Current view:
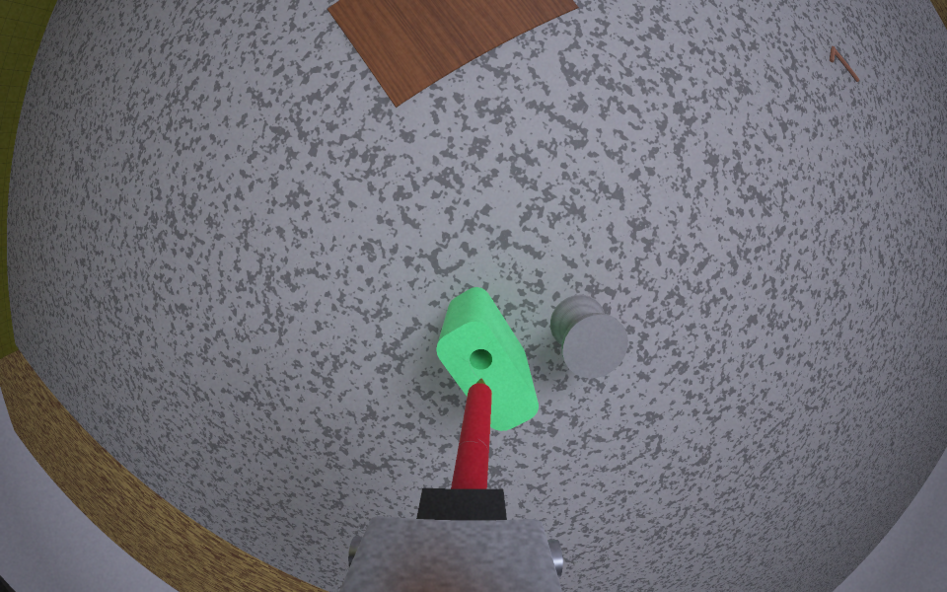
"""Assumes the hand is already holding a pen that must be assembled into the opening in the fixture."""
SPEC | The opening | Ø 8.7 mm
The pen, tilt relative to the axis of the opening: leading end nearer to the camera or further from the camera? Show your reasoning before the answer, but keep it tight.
If it were straight, the pen would be seen about 28° from end-on
It's seen about 26° from end-on
Its tail end leans 28 - 26 = 2° nearer to the camera, so its leading end points further from the camera
So: Further
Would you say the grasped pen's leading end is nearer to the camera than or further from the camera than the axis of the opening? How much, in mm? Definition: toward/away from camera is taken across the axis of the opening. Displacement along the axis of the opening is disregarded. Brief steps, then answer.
Leading end at [481, 379], opening at [481, 359]
Gap along the axis ≈ 13.7 mm
Pushed straight in, it lands at [481, 362]
Its miss has a component of 2.7 px further from the camera
Scale that way ≈ 2.35 px/mm
Offset = 2.7 / 2.35 = 1.1 mm
So: Further, 1.1 mm
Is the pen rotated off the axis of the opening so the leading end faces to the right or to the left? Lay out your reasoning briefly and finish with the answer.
Leading end at [481, 379]
50 mm back along its center line: [470, 473]
If it were straight, that would be at [480, 478]
The difference has a component of 10.0 px to the left
At about 4.35 px/mm, that's 10.0 / 4.35 = 2.3 mm
Its tail end leans asin(2.3 / 50) = 3° that way, so its leading end points to the right
So: Right
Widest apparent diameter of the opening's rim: 23 px
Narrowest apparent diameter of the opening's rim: 20 px
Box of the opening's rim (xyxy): [469, 349, 492, 369]
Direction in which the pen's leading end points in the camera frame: [0.07, -0.22, 0.97]
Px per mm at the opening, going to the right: 2.6
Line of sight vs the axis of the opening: 25°
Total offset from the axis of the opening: 1.2 mm
